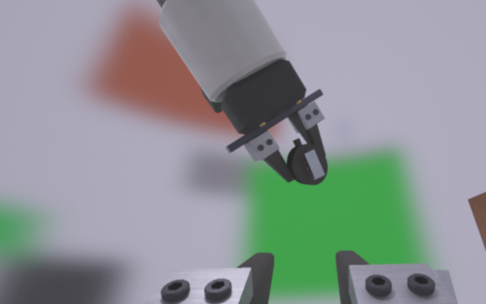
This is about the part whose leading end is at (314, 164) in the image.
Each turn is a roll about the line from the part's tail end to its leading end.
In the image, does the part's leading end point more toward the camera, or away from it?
Toward
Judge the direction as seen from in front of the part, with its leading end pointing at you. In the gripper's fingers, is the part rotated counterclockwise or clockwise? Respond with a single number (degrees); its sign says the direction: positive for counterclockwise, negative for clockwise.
-9
